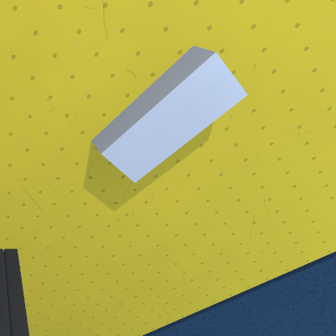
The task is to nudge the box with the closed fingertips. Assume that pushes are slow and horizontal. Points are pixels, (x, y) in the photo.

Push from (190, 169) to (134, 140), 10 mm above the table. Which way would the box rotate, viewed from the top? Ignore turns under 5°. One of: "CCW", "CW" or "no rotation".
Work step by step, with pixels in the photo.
In the photo, it goes mostly left.
The center of mass is at (161, 119).
The push's line passes below the center of mass.
Pushing left, below the center of mass, turns it clockwise.
Answer: CW
